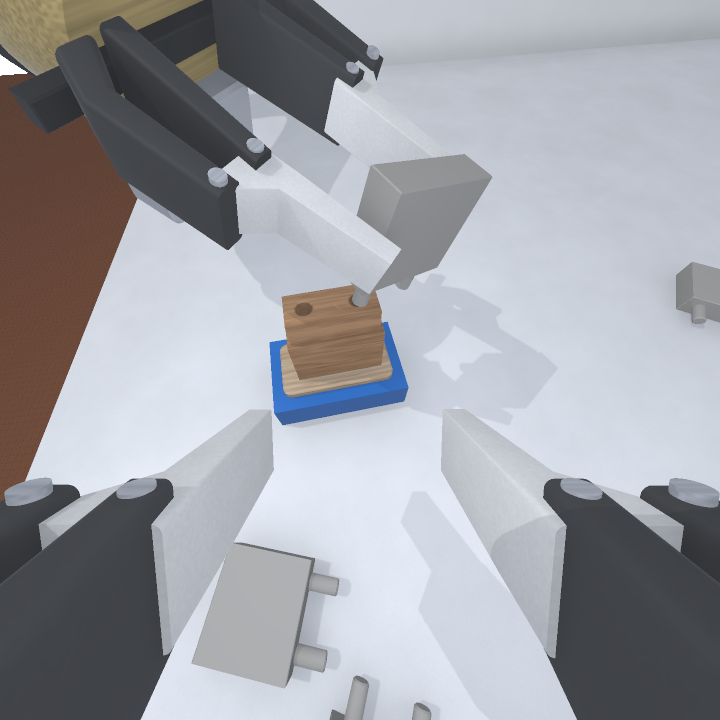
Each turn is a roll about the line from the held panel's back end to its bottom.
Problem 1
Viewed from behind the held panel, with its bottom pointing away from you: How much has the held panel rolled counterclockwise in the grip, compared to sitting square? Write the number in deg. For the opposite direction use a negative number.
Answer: -26
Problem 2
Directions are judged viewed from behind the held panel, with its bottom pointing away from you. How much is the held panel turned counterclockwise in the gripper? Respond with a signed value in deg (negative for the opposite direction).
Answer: -26
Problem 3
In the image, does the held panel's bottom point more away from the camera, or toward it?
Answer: Away
